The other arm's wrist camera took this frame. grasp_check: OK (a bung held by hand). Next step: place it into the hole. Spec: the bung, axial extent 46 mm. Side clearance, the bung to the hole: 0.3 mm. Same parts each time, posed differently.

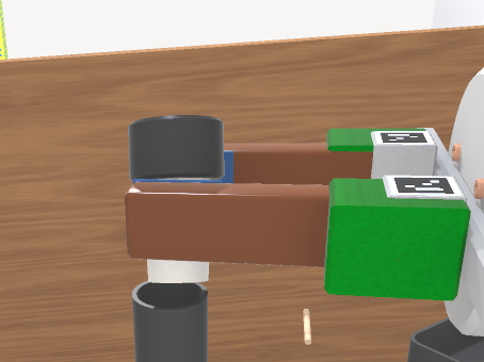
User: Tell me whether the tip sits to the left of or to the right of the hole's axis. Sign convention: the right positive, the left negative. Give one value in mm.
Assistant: +3

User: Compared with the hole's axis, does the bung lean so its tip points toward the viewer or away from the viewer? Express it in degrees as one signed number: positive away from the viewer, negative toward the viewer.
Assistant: -21

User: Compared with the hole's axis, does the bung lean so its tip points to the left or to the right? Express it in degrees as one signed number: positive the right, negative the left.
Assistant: 0

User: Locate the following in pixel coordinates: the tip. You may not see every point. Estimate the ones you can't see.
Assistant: (178, 280)

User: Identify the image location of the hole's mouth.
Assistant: (169, 292)

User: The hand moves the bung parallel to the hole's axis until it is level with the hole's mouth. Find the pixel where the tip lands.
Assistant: (178, 300)

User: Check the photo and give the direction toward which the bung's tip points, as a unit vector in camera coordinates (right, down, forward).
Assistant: [0.03, 1.00, 0.08]

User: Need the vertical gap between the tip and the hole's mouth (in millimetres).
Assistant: 6 mm

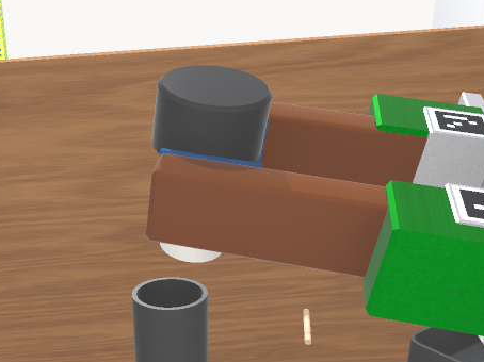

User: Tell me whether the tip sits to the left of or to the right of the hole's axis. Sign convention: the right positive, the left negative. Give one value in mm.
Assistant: +7

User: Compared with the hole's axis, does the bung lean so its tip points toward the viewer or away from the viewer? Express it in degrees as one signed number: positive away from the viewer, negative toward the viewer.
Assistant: +12

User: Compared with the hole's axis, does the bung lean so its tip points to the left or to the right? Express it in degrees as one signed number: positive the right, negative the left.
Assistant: -7

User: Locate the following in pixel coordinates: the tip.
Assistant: (191, 244)

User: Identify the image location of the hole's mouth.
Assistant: (169, 292)

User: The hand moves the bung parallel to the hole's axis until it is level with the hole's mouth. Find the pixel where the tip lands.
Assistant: (191, 309)

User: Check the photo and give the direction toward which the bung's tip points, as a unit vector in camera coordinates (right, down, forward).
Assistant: [-0.05, 0.79, 0.61]

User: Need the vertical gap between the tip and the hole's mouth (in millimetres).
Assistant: 20 mm

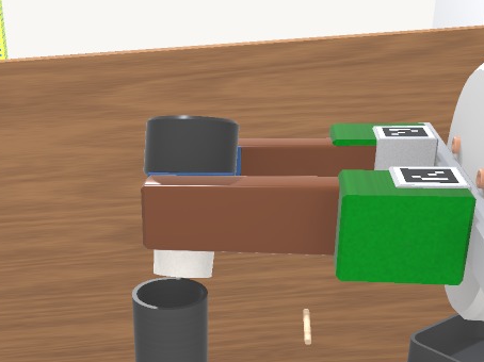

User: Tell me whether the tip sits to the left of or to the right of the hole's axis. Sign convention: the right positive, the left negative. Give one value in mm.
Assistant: +4

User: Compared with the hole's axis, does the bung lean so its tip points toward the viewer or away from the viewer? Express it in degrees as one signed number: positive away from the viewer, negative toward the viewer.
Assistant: -18

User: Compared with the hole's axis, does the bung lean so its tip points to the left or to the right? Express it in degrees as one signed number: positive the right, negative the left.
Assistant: -5

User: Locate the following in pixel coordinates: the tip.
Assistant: (182, 274)

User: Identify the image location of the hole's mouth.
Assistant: (169, 292)

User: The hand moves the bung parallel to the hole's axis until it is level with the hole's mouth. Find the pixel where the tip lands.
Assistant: (182, 288)

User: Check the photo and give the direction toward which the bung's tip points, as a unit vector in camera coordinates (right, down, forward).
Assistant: [-0.05, 0.99, 0.13]

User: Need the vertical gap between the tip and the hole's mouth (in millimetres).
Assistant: 5 mm

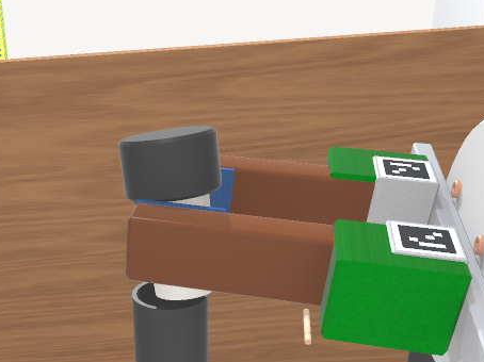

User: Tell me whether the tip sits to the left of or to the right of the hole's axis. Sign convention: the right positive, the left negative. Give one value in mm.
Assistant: +5

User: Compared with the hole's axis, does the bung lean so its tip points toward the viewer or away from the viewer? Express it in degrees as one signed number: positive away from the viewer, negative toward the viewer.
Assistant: -8

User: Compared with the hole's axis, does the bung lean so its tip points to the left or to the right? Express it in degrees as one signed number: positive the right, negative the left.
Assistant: +6

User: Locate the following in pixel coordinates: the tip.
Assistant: (185, 290)

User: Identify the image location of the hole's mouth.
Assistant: (169, 292)

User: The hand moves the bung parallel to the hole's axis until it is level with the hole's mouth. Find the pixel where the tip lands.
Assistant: (185, 300)

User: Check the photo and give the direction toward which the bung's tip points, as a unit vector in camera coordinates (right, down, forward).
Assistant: [0.15, 0.94, 0.29]

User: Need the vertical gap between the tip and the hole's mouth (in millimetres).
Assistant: 3 mm

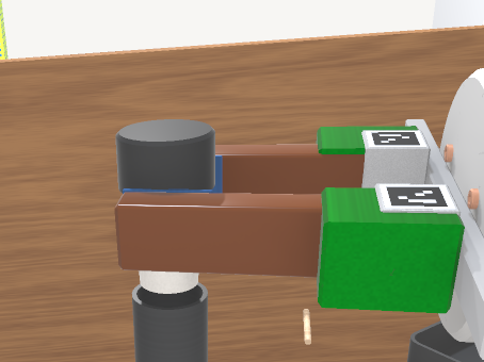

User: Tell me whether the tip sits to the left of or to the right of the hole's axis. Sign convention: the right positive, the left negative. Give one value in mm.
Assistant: 0

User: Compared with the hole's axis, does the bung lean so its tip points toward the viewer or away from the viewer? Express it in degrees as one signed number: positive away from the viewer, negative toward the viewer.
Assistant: 0

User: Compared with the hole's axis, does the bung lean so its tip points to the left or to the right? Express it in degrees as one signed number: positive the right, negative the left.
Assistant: 0

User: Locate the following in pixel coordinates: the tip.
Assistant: (169, 281)

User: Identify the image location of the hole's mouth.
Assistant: (169, 292)

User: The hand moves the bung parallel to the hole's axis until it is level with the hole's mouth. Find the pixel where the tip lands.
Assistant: (169, 292)

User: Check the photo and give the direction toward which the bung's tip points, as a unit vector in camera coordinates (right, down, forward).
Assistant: [0.06, 0.90, 0.43]

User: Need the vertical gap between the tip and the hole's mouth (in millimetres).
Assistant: 4 mm

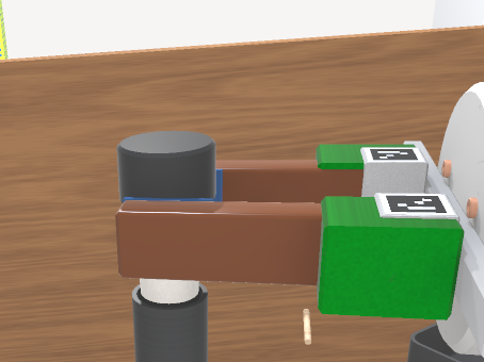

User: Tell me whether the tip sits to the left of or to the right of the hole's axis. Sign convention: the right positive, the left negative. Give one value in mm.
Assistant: 0

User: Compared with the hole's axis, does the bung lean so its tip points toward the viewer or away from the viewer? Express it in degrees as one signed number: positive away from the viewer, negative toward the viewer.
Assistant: 0

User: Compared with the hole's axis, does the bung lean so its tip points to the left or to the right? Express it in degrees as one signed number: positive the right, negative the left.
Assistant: 0

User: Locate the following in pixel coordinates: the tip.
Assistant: (169, 290)

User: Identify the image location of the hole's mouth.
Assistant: (169, 292)

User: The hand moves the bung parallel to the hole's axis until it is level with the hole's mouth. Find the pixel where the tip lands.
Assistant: (169, 292)

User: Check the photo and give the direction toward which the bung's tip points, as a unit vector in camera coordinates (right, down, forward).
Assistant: [0.06, 0.90, 0.43]

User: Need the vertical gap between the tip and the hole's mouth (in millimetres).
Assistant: 1 mm

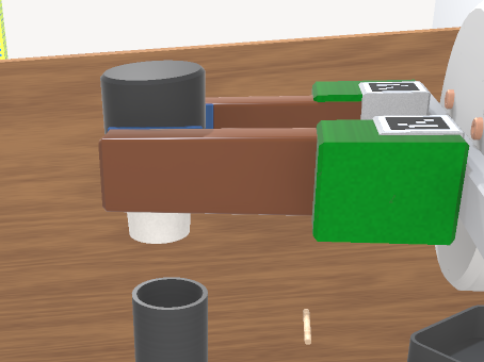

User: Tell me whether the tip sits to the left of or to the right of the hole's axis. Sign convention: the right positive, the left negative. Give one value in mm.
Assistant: -3

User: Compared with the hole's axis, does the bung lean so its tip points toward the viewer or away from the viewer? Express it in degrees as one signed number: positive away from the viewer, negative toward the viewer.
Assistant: +2

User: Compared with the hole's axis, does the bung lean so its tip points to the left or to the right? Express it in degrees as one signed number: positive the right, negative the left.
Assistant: +1

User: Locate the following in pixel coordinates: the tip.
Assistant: (159, 231)

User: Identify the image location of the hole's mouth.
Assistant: (169, 292)

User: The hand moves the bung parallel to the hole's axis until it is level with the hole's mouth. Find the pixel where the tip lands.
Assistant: (161, 294)

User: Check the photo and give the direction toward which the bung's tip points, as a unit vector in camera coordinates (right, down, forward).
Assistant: [0.08, 0.88, 0.46]

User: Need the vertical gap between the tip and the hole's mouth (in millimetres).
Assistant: 21 mm

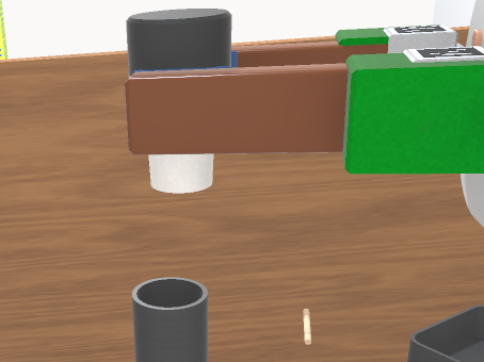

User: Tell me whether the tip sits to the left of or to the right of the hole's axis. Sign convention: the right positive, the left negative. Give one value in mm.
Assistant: +4

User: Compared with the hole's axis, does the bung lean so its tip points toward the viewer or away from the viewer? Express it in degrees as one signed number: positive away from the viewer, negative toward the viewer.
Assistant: +1

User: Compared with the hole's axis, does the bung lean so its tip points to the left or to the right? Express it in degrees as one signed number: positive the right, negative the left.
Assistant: 0

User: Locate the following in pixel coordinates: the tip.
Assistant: (181, 183)

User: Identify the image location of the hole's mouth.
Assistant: (169, 292)

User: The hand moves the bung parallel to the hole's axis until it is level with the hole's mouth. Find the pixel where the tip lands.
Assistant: (183, 288)

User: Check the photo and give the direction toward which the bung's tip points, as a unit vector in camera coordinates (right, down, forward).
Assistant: [0.06, 0.90, 0.44]

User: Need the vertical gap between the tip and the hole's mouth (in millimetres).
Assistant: 34 mm
